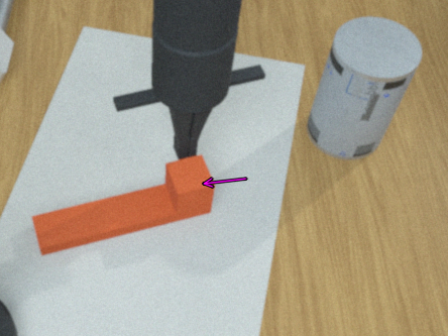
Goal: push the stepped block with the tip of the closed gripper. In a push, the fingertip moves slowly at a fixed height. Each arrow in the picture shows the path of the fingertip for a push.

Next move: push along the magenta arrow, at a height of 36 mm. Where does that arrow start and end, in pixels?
From [246, 178] to [204, 183]

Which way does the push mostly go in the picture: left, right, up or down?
left

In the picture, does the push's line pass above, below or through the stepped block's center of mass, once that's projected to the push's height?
Through it

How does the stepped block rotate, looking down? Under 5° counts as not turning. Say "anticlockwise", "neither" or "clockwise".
neither
